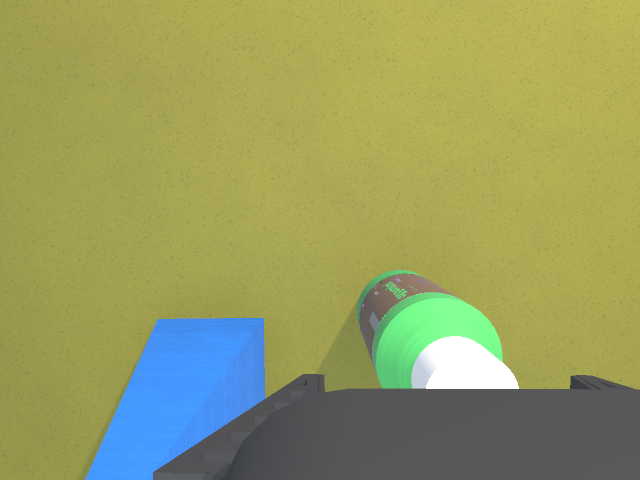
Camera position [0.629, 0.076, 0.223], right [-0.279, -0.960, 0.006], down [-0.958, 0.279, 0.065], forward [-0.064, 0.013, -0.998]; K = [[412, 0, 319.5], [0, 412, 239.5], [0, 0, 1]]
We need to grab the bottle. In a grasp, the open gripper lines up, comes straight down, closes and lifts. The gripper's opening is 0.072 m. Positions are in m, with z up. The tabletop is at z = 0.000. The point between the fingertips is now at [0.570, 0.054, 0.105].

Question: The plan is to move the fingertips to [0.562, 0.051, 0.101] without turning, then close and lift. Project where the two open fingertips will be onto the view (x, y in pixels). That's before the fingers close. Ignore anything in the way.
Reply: [340, 401] and [575, 402]

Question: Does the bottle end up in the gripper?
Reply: Yes
